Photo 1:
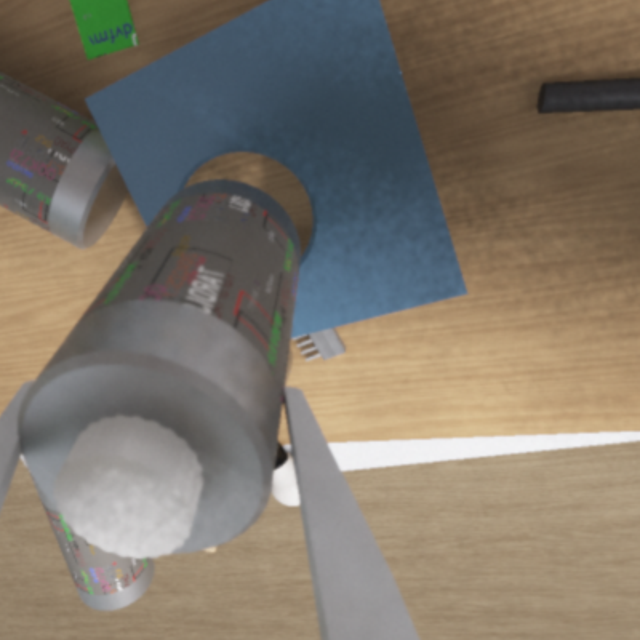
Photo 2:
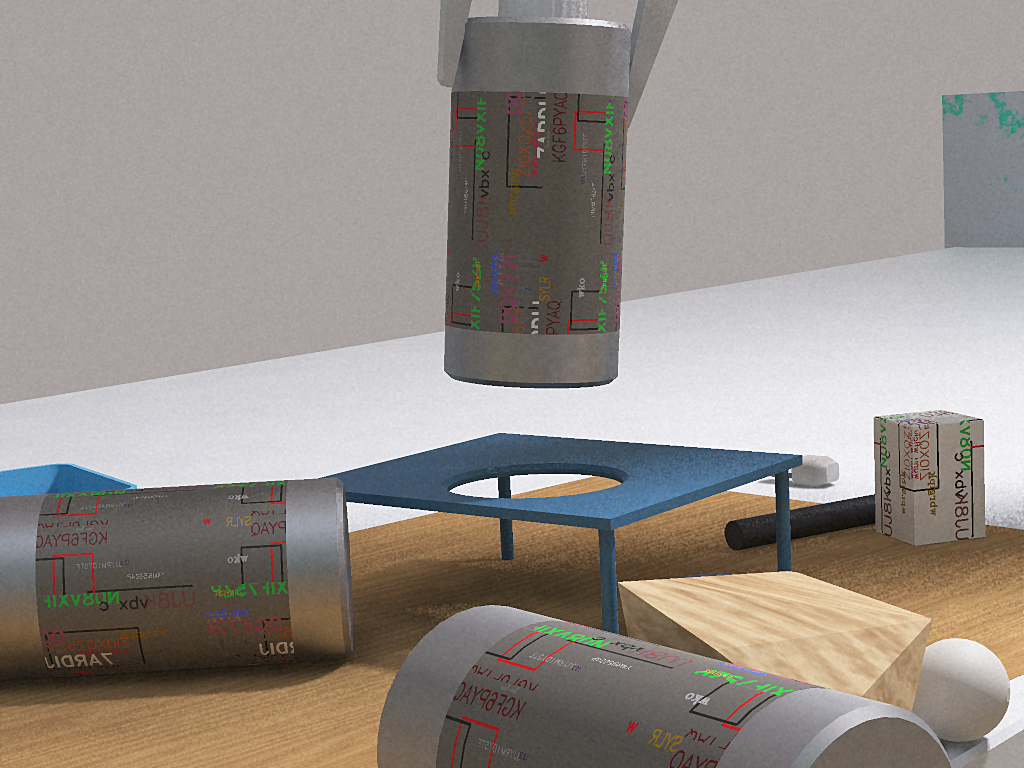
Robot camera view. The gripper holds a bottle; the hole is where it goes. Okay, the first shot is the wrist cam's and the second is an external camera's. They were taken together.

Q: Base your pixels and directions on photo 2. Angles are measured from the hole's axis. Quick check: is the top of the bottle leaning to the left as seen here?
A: No.
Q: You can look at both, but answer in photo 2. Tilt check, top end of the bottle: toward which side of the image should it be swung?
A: Left
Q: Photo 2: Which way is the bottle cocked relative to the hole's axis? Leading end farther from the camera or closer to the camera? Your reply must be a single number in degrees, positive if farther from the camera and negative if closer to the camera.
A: -1
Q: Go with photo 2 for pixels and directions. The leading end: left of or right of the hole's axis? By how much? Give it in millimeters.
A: right, 0.1 mm
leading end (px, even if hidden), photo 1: (223, 252)
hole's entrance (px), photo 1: (242, 222)
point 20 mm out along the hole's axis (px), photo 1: (232, 238)
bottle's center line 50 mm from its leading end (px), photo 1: (199, 314)
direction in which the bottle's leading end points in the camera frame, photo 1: [0.23, -0.50, 0.84]
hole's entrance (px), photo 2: (535, 479)
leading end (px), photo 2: (530, 378)
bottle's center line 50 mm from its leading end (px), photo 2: (535, 232)
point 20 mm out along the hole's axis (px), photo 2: (532, 422)
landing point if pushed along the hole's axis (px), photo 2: (535, 479)
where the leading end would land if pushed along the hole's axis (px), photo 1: (242, 222)
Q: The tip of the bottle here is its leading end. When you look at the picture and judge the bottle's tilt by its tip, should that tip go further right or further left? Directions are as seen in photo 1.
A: The tip should go further right.
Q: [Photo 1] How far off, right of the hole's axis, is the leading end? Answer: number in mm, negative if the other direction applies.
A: 0.1
